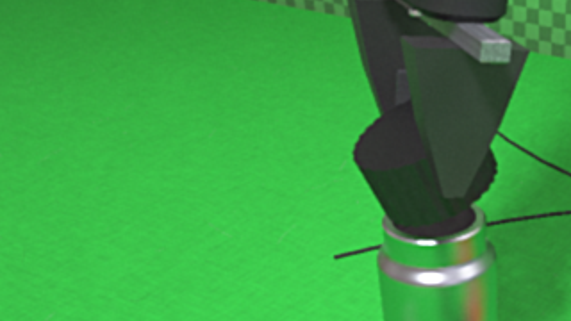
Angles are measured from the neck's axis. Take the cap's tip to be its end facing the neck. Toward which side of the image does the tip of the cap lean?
Right

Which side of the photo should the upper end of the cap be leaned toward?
The right.

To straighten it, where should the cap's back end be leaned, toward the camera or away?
It should be leaned away from the camera.

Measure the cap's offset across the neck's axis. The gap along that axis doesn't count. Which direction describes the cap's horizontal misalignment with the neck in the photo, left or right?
Right

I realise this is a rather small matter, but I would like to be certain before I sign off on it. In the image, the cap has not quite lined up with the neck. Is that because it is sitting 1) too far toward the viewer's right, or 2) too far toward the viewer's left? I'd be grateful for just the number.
1

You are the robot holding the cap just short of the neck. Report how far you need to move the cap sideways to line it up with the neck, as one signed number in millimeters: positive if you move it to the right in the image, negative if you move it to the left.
-3.1 mm

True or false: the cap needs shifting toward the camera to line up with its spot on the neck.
False

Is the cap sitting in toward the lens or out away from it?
in

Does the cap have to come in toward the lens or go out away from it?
out
